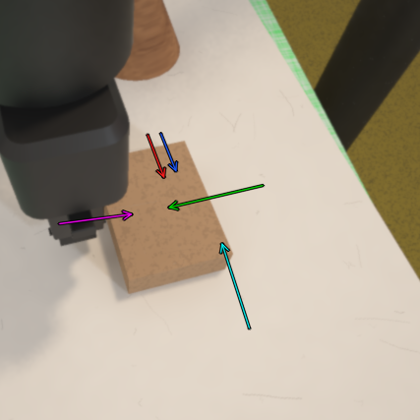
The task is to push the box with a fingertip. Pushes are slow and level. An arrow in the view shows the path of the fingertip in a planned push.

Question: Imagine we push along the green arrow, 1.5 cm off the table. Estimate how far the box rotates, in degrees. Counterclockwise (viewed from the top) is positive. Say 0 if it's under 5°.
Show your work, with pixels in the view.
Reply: The push goes from (262, 185) to (169, 207).
In the view, it goes mostly left.
The center of mass is at (157, 213).
The push's line passes through the center of mass.
Pushing left, through the center of mass, slides it with almost no turn.
Answer: 0
